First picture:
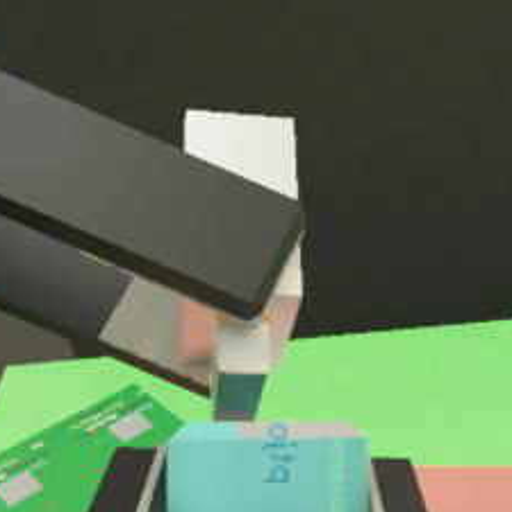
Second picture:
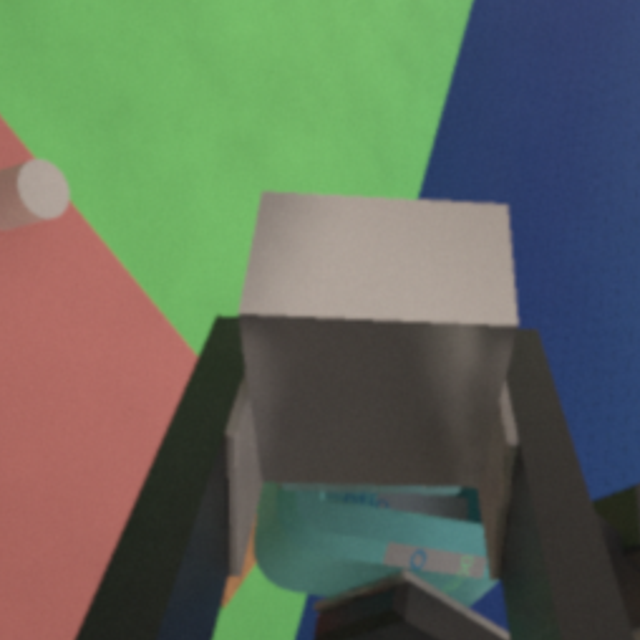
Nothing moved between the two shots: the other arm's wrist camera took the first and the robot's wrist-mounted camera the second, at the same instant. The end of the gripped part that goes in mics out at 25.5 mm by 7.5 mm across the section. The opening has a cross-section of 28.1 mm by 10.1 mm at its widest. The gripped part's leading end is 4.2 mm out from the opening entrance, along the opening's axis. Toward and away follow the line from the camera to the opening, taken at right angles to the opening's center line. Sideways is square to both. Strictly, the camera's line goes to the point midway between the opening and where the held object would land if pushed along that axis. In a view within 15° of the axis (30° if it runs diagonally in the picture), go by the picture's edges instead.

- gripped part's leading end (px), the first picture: (237, 402)
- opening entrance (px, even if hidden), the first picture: (256, 425)
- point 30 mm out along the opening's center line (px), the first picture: (254, 232)
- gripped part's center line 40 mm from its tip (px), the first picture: (234, 197)
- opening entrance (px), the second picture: (416, 479)
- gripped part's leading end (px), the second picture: (372, 470)
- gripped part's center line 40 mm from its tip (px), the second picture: (381, 294)
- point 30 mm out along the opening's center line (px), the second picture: (497, 378)
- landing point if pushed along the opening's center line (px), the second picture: (363, 483)
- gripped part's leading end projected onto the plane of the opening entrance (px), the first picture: (237, 427)

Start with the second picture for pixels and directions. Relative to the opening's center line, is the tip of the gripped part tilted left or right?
right

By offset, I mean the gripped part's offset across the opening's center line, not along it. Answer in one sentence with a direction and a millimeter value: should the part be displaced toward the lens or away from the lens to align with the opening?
It should be displaced 6.2 mm away from the lens.

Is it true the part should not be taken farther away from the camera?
No

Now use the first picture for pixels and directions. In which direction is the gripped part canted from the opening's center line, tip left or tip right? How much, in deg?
0 degrees
